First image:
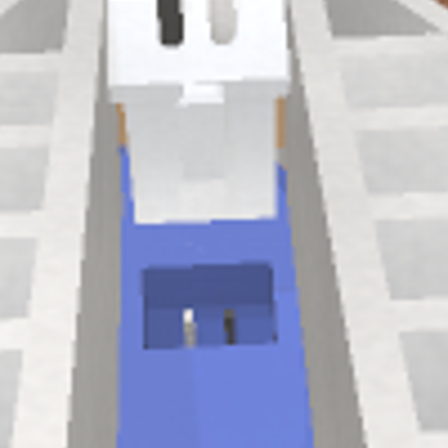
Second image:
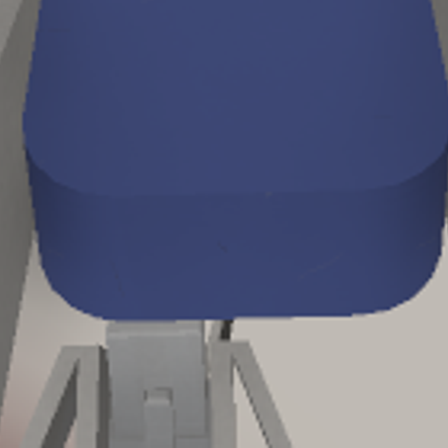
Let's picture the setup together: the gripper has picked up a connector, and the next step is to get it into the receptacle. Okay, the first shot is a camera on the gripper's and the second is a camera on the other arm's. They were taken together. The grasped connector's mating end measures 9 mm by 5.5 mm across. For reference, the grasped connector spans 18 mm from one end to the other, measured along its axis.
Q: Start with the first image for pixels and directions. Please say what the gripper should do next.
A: It's lined up and straight, so slide it straight in.
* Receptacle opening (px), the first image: (208, 305)
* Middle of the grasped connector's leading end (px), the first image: (203, 183)
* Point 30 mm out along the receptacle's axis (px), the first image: (198, 92)
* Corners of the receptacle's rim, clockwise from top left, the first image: (141, 267), (271, 261), (277, 343), (143, 349)
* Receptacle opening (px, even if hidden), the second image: (145, 172)
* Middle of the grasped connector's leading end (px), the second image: (154, 307)
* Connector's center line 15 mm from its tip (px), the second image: (162, 403)
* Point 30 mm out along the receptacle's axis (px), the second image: (161, 381)
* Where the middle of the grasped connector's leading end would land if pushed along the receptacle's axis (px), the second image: (145, 173)
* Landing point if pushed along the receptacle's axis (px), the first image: (209, 305)
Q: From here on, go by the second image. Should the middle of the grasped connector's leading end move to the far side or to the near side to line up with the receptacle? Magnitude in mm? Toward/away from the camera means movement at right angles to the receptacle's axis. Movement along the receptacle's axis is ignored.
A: 0.0 mm
